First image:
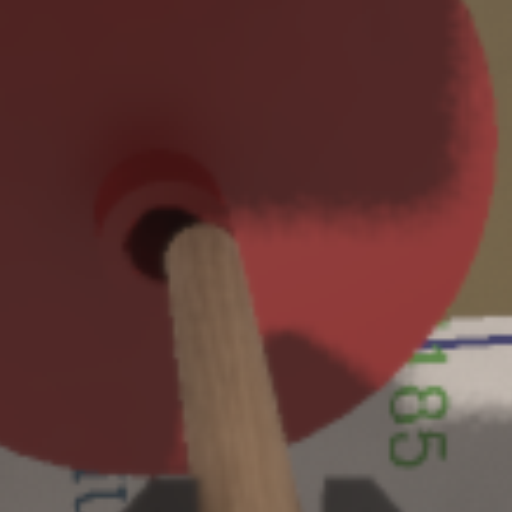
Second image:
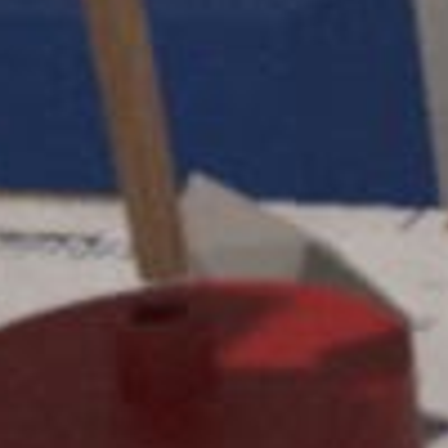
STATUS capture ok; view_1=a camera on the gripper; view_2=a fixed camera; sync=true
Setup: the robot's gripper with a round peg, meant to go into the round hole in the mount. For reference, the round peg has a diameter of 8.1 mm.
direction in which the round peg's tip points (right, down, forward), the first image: [-0.10, -0.30, 0.95]

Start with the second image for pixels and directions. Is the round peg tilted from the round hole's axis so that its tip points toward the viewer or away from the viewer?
away

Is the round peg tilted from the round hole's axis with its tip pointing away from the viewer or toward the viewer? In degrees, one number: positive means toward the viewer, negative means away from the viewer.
-2

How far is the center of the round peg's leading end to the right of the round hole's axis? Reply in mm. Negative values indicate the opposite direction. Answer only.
1.9
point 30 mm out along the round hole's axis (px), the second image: (126, 123)
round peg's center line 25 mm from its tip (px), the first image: (219, 353)
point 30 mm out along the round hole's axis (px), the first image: (194, 355)
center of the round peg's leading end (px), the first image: (203, 259)
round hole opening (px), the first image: (167, 245)

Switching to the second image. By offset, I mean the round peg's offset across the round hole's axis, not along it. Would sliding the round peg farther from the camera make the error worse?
Yes
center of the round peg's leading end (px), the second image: (164, 271)
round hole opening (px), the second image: (157, 312)
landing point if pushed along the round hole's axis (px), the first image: (198, 243)
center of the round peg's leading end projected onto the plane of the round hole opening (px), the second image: (169, 303)
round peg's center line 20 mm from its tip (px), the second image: (140, 148)

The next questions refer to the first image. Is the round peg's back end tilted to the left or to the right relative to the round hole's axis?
left

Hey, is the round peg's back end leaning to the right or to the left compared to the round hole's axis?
left
